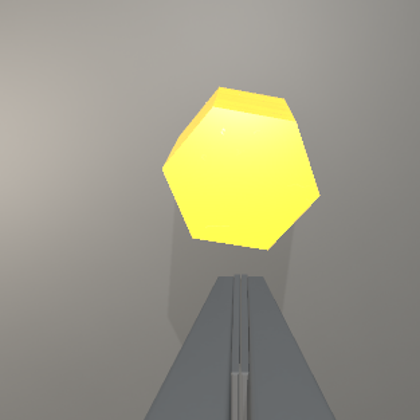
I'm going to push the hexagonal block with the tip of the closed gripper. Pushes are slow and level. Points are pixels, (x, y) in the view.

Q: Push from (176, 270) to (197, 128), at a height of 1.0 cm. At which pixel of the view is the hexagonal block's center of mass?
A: (241, 163)

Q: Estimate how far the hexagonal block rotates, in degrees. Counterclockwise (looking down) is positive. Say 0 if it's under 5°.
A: -52
